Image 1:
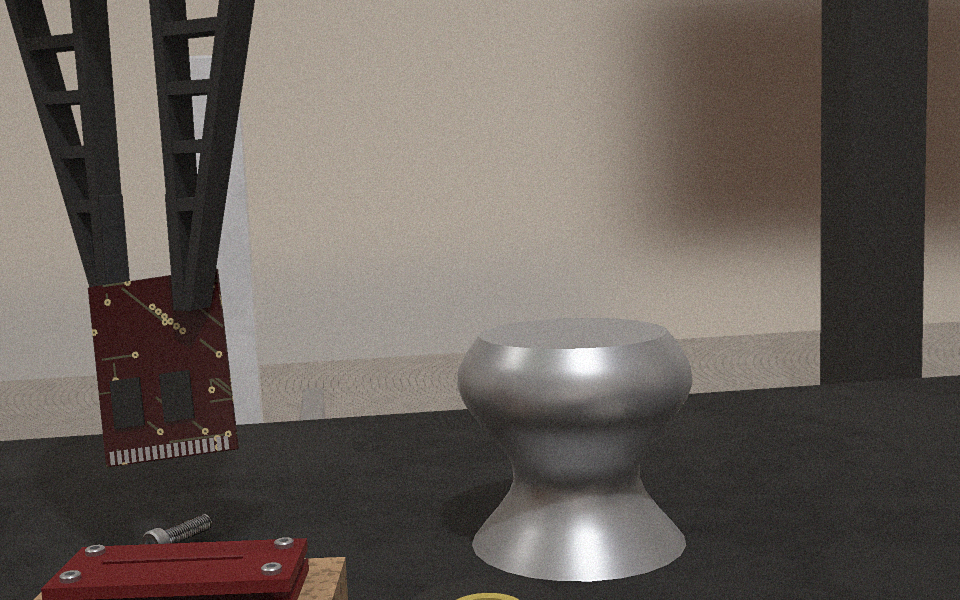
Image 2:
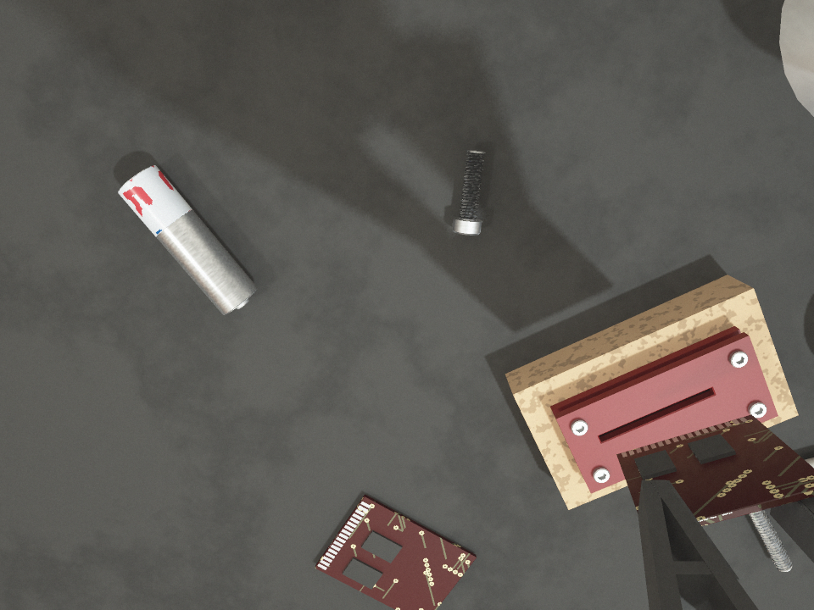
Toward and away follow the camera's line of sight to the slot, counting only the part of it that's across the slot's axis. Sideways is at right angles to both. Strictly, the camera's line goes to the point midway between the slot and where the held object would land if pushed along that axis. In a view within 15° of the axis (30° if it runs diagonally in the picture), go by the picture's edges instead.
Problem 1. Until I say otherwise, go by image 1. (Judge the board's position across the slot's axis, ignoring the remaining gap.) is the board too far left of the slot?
no
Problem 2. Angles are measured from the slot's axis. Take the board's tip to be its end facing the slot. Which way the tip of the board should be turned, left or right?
It should be turned to the left.
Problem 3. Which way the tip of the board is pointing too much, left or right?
It points too much to the right.
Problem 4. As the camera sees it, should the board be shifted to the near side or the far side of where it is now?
the near side
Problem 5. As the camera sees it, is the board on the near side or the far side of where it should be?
the far side
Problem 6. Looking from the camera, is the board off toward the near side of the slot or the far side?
Far side
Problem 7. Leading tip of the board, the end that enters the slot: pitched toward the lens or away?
Toward the lens
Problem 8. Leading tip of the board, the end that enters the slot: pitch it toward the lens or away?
Away
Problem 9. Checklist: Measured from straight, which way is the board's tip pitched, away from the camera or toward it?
The tip is pitched 14.5° toward the camera.
